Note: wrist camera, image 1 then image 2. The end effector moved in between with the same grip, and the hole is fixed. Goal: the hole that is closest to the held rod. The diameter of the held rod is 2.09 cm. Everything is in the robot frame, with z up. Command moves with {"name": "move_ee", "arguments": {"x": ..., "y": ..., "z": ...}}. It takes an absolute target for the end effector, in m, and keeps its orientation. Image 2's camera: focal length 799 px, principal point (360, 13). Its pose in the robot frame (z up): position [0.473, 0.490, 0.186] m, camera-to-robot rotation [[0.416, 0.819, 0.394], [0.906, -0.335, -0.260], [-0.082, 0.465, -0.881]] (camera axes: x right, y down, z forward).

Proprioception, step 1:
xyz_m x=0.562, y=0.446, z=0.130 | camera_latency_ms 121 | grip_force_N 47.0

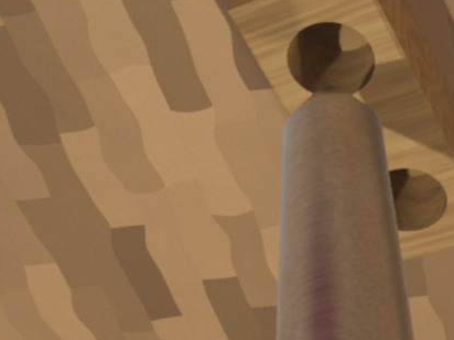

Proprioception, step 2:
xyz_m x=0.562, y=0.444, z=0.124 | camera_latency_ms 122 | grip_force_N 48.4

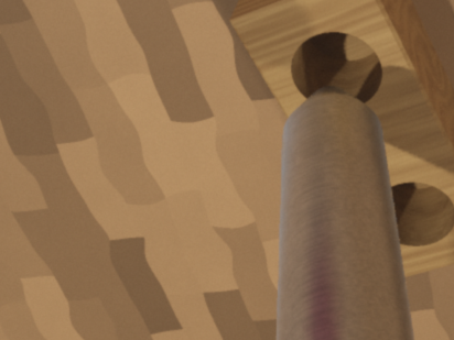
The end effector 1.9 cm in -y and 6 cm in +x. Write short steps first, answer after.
Now at x=0.562, y=0.444, z=0.124
Move by x=0.060, y=-0.019, z=0.000
x: 0.562 + 0.060 = 0.622
y: 0.444 - 0.019 = 0.425
z: 0.124 + 0.000 = 0.124
So: {"name": "move_ee", "arguments": {"x": 0.622, "y": 0.425, "z": 0.124}}

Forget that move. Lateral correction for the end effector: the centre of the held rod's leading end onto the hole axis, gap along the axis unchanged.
{"name": "move_ee", "arguments": {"x": 0.561, "y": 0.445, "z": 0.124}}

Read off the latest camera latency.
122 ms

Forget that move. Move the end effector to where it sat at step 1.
{"name": "move_ee", "arguments": {"x": 0.562, "y": 0.446, "z": 0.130}}
